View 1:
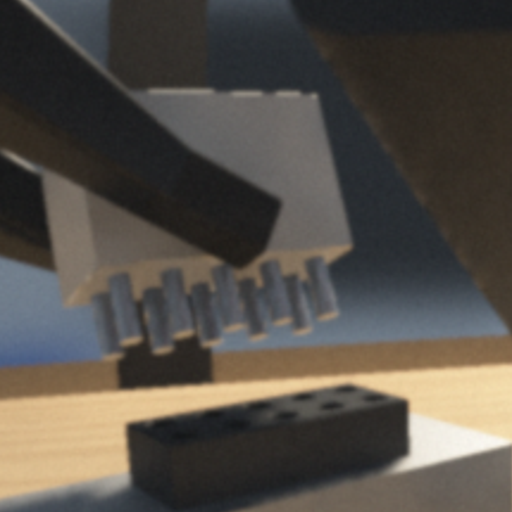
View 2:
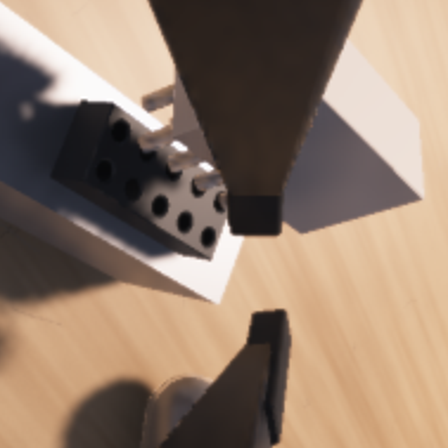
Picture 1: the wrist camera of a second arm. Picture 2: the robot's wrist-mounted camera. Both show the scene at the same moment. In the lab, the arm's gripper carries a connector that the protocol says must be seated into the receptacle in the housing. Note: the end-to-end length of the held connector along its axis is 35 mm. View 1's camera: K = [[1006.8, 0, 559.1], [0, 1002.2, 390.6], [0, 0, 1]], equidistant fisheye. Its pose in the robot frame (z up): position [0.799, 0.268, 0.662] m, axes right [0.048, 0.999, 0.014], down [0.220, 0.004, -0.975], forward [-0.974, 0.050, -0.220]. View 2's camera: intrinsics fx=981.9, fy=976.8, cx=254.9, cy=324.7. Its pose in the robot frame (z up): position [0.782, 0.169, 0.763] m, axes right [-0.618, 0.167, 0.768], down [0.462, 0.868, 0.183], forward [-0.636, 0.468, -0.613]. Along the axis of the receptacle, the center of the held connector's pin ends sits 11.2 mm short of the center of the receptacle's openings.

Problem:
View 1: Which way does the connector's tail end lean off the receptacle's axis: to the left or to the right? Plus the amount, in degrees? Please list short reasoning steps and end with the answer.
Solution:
Leading end at (223, 335)
30 mm back along its center line: (184, 148)
If it were straight, that would be at (218, 127)
The difference has a component of 36.8 px to the left
At about 6.71 px/mm, that's 36.8 / 6.71 = 5.5 mm
Its tail end leans asin(5.5 / 30) = 11° that way, so its leading end points to the right
=> Left, 11°
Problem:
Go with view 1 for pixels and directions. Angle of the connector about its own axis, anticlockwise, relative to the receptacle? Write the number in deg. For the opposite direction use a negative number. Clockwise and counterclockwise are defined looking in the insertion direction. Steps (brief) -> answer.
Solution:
Across its leading end, its midline runs from (112, 350) to (323, 323)
Matched to the receptacle, that would run from (112, 350) to (323, 323)
So it's rolled about 0°
=> 0
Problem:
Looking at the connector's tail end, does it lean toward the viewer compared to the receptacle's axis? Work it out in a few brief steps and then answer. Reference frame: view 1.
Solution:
If it were straight, the connector would be seen about 81° from end-on
It's seen about 102° from end-on
Its tail end leans 102 - 81 = 21° away from the viewer, so its leading end points toward the viewer
=> No
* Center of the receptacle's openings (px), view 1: (269, 409)
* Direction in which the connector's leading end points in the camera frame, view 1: [0.27, 0.96, -0.07]
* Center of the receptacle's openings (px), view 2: (167, 187)
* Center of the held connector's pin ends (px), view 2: (199, 164)
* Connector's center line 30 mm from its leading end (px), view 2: (343, 114)
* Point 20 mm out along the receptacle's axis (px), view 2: (245, 198)
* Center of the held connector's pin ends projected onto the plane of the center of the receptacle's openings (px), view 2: (156, 159)
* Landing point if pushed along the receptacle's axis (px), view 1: (227, 411)
